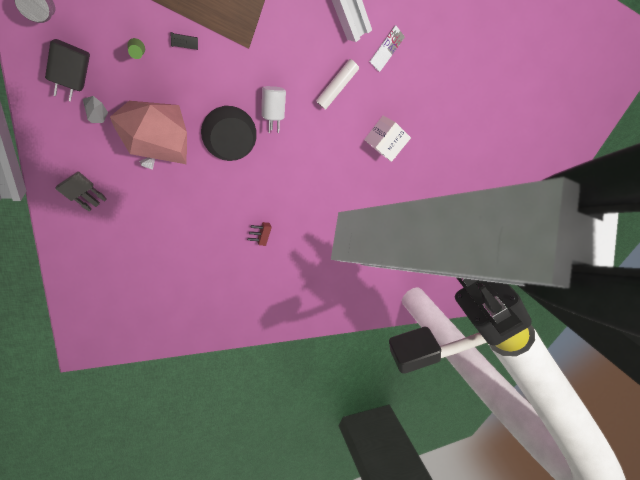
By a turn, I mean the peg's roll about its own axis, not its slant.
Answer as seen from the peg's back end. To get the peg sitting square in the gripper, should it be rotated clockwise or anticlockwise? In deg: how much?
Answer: anticlockwise, 10.4°
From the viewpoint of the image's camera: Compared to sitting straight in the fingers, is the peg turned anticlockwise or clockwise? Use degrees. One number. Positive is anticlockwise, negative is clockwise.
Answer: -10.4
